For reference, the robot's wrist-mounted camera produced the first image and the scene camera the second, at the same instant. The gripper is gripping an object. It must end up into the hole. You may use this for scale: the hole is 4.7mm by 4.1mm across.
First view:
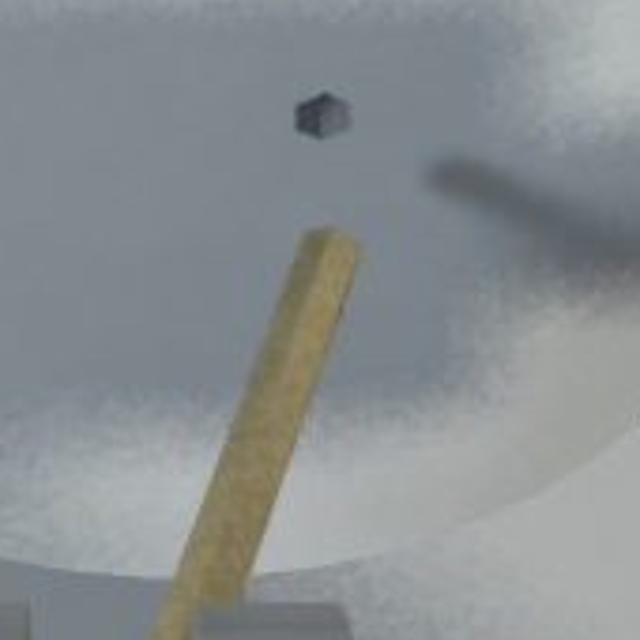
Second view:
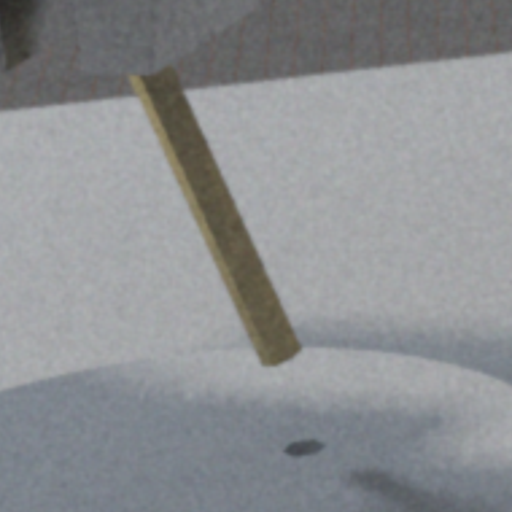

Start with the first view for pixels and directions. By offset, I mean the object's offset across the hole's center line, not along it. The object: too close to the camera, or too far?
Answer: Too far
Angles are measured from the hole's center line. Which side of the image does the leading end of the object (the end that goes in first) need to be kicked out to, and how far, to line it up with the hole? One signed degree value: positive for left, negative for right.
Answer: 19°
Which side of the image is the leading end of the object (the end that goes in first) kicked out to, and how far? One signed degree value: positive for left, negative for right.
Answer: -19°
